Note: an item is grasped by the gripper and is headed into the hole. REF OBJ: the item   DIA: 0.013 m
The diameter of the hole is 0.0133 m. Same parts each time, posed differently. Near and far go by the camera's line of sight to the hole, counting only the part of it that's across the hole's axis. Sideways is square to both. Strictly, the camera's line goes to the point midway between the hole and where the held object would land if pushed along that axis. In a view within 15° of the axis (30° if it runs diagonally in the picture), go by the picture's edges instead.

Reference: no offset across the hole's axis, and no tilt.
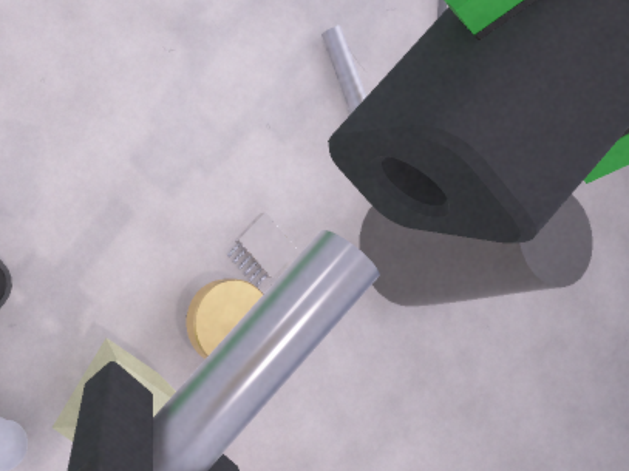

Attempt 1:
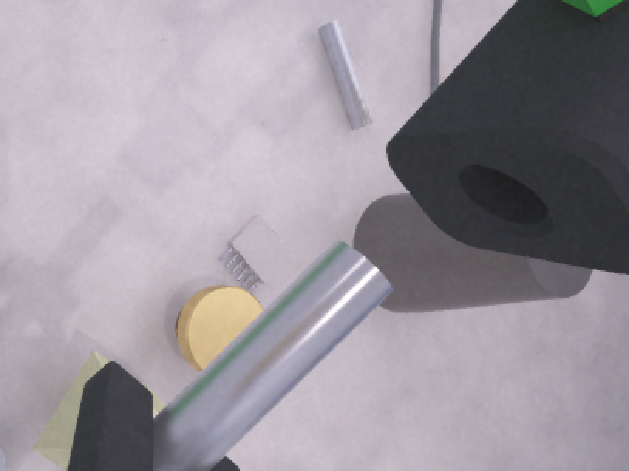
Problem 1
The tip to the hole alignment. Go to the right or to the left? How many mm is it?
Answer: right, 8.7 mm
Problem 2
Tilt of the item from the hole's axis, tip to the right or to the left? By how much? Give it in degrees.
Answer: right, 4 deg

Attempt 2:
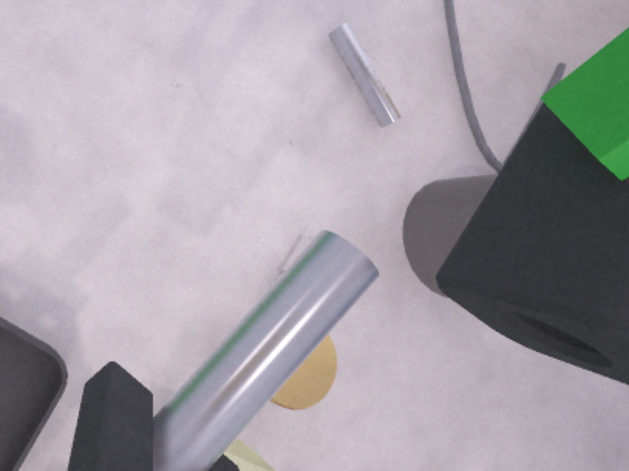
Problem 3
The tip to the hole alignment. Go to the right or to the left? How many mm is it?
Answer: right, 32.9 mm
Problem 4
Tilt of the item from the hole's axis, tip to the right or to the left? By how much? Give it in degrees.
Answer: right, 8 deg
